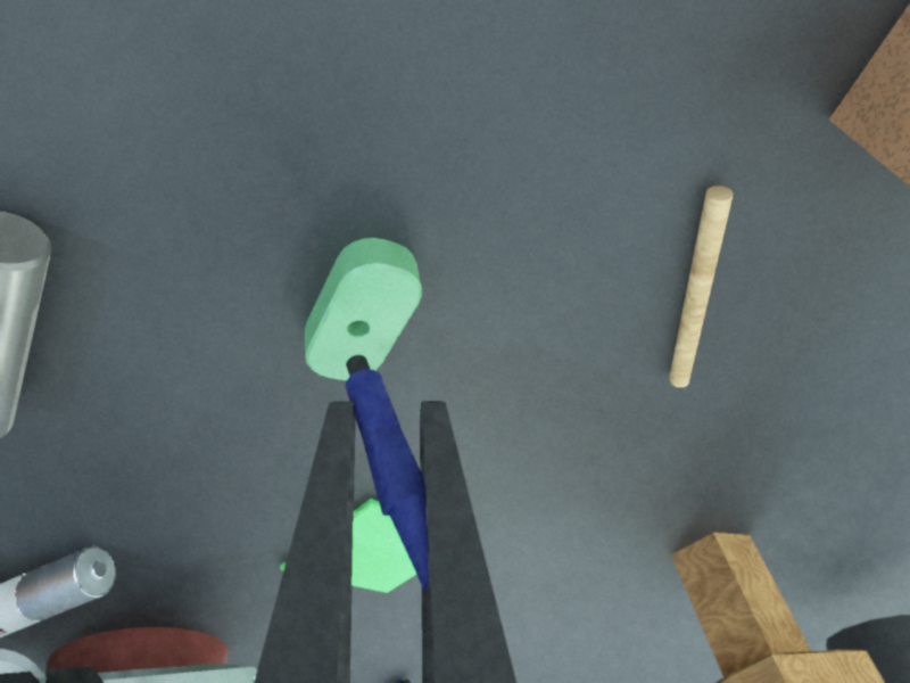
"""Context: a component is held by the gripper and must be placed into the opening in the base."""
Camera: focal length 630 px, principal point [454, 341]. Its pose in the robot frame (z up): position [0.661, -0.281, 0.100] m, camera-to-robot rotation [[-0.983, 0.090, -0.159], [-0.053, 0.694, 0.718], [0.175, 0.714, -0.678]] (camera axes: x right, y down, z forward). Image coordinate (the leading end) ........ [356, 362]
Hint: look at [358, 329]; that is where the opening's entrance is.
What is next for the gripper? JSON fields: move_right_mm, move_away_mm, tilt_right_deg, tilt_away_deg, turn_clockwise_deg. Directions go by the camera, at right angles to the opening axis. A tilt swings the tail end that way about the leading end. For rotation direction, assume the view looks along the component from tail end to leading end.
{"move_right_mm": 1.1, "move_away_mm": -0.7, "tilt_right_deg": -11, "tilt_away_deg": 0, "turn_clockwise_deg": 0}
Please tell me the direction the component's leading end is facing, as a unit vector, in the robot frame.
[0.18, 0.00, -0.98]
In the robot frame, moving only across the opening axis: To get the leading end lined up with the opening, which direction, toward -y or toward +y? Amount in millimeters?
0.7 mm -y
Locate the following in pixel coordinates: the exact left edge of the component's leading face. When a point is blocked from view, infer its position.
[345, 364]
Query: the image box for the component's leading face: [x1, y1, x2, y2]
[345, 354, 367, 369]
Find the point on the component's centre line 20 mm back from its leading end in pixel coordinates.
[385, 444]
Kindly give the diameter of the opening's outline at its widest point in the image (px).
23
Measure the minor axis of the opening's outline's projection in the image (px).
16
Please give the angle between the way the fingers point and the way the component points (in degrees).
20
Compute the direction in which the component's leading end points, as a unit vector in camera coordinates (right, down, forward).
[-0.35, -0.69, 0.63]
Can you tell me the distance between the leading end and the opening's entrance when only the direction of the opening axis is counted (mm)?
8.2
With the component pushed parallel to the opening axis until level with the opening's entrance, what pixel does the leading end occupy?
[353, 332]
